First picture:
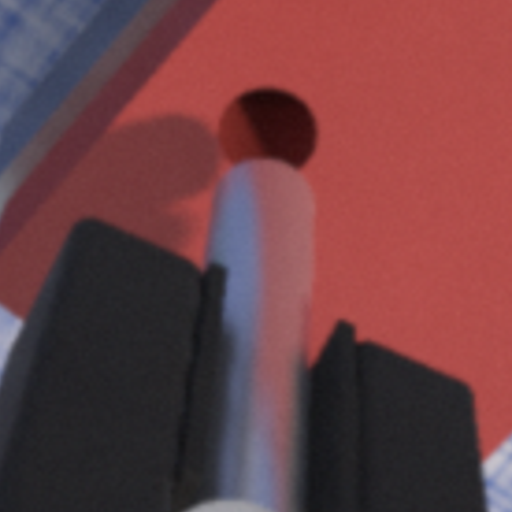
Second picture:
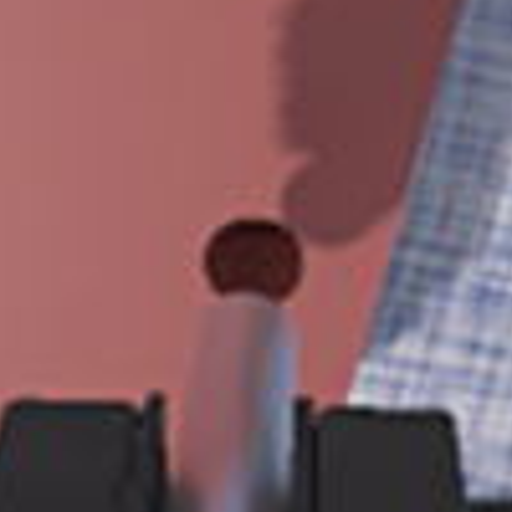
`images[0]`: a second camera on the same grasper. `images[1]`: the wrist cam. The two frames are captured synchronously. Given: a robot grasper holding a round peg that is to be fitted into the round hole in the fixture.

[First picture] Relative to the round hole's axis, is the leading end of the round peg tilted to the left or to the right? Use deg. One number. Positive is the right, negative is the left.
0
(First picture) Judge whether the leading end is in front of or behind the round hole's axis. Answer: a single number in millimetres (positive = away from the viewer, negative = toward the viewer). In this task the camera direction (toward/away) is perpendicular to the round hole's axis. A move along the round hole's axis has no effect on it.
-0.1
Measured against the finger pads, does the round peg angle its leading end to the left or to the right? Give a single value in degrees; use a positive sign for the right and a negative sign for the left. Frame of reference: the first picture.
0
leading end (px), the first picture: (263, 205)
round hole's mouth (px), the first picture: (267, 133)
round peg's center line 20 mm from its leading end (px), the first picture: (254, 307)
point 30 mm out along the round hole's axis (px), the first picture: (255, 267)
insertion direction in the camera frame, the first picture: [0.01, -0.30, 0.95]
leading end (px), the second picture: (244, 341)
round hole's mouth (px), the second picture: (253, 263)
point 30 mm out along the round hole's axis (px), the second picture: (240, 404)
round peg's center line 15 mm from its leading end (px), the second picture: (237, 419)
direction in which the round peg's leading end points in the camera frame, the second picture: [0.01, -0.30, 0.95]
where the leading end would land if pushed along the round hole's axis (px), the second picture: (252, 264)
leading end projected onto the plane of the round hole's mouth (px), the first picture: (269, 133)
